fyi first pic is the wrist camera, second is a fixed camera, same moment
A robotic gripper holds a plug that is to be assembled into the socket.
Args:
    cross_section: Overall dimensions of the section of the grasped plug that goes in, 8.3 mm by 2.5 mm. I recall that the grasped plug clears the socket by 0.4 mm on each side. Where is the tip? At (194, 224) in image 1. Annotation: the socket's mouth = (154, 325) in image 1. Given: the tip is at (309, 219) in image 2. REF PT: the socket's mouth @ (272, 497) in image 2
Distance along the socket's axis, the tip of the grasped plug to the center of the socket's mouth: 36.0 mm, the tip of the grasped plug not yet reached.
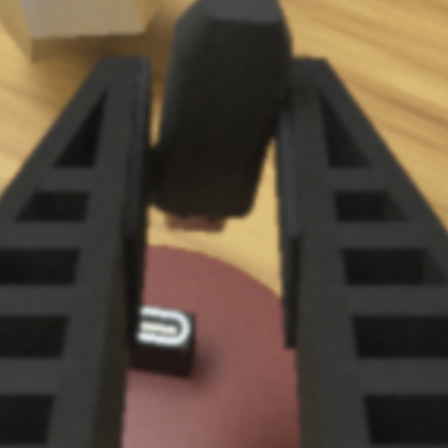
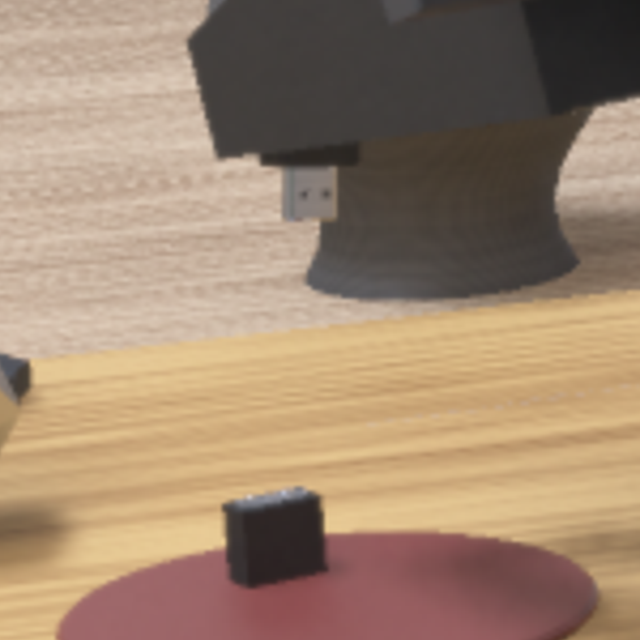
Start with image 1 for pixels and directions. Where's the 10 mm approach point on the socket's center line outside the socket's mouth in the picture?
(151, 294)
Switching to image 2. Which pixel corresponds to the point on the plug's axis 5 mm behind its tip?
(309, 181)
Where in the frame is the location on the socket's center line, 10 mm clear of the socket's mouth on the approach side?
(266, 422)
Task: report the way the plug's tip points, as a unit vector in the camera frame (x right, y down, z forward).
[-0.01, 1.00, 0.06]
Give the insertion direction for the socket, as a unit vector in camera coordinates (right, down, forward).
[0.07, 0.98, 0.19]
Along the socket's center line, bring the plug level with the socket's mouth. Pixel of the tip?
(330, 489)
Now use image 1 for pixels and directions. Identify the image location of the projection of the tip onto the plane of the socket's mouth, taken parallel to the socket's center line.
(200, 346)
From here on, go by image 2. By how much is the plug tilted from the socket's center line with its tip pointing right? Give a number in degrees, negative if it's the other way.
-5
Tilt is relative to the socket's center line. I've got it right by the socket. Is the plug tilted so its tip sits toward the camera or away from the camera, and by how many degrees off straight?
Tip toward the camera, 7°
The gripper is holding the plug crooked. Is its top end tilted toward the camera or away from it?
away
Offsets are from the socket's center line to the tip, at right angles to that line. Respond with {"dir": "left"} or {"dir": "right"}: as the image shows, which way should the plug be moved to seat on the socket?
{"dir": "left"}
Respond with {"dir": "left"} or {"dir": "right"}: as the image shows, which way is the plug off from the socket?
{"dir": "right"}
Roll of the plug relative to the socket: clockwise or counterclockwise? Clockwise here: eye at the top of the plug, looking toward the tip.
counterclockwise
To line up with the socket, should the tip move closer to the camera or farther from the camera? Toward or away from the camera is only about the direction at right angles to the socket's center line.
closer
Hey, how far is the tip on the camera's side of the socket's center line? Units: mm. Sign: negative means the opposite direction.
-1.5
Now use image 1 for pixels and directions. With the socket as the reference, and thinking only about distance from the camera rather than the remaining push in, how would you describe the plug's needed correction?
Further from the camera
